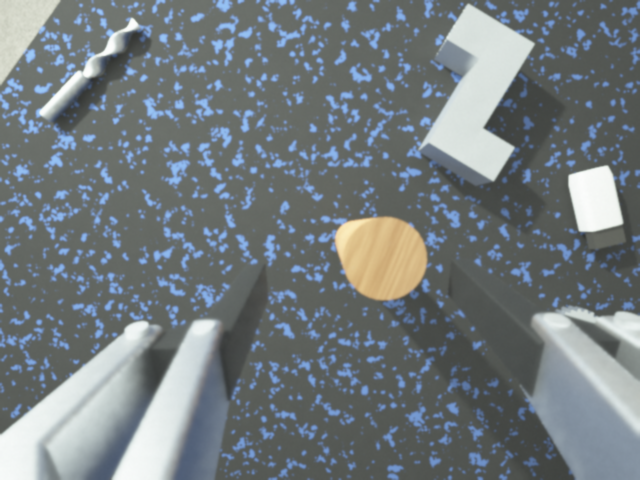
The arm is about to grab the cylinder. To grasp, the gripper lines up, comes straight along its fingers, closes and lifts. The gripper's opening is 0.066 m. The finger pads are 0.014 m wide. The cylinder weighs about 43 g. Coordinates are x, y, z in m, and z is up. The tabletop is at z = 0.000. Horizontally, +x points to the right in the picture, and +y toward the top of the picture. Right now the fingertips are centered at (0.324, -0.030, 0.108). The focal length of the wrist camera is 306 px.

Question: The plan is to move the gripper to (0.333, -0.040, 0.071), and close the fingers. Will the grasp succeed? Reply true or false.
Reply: false
